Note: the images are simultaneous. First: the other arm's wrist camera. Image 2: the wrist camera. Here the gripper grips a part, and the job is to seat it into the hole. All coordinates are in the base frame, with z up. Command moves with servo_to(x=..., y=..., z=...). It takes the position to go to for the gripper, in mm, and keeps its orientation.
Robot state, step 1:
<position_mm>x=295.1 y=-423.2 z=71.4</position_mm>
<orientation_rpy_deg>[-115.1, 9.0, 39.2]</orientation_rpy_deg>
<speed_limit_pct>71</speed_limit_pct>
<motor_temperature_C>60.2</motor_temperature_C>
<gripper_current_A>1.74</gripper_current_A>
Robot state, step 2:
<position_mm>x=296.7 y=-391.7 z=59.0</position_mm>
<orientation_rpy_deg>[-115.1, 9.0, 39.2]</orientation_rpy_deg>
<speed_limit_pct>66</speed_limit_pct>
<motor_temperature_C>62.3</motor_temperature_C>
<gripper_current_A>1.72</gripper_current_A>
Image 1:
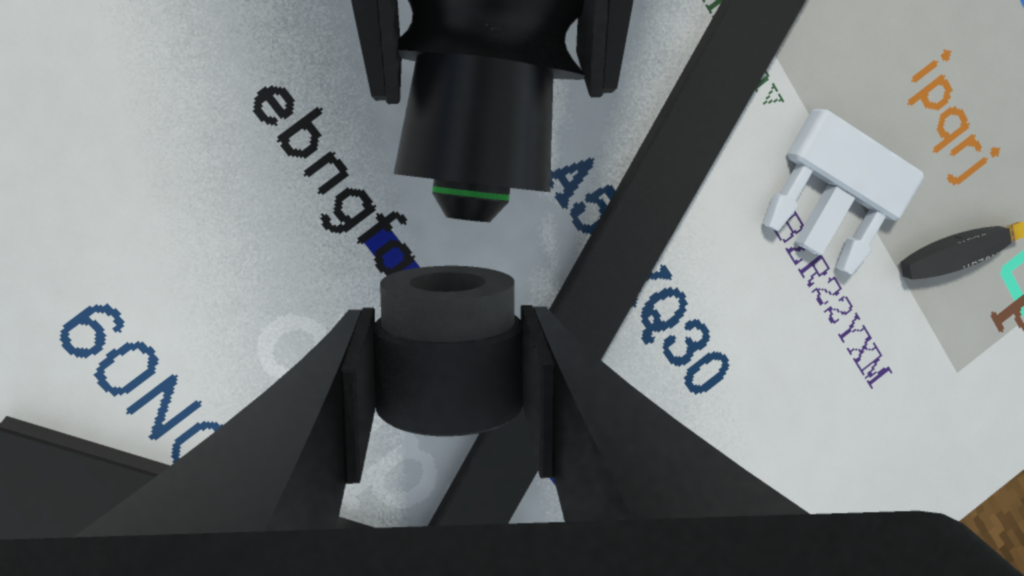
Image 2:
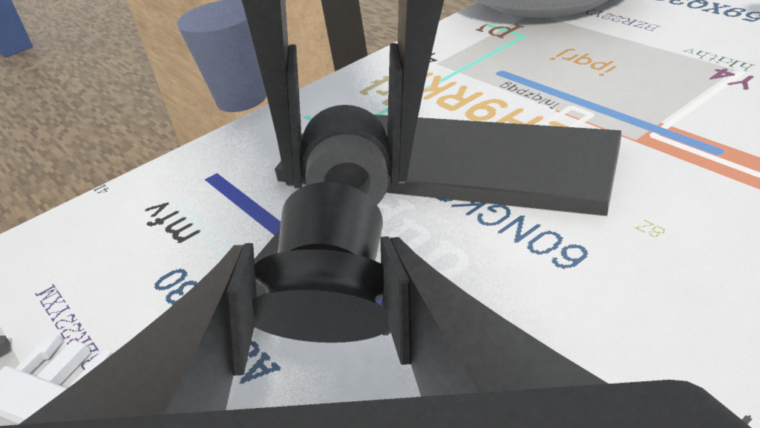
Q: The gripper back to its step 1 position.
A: servo_to(x=295.1, y=-423.2, z=71.4)
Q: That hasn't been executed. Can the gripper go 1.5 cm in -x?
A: servo_to(x=281.7, y=-391.7, z=59.0)
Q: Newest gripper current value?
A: 1.72 A
